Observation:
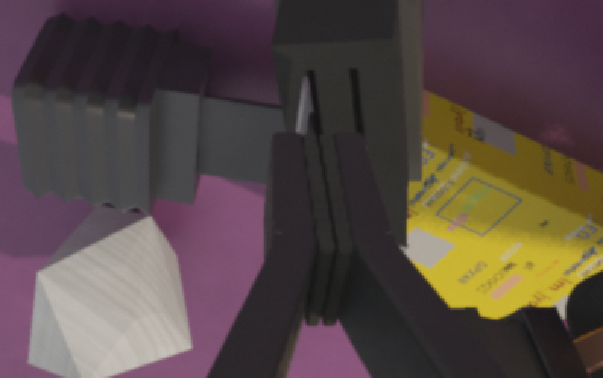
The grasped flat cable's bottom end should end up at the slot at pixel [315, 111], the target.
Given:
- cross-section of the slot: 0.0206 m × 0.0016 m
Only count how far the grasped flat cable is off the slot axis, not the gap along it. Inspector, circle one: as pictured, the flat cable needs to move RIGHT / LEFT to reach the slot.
Right

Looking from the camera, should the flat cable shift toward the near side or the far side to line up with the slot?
Far side

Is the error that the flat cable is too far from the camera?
No

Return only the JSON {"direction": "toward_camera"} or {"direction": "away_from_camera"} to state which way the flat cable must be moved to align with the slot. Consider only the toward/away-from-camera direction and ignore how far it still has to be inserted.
{"direction": "away_from_camera"}

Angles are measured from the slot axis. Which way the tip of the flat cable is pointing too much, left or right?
It points too much to the left.

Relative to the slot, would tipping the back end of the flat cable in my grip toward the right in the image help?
No

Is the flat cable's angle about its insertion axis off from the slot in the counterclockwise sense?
No.

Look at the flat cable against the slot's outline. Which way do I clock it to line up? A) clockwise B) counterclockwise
B
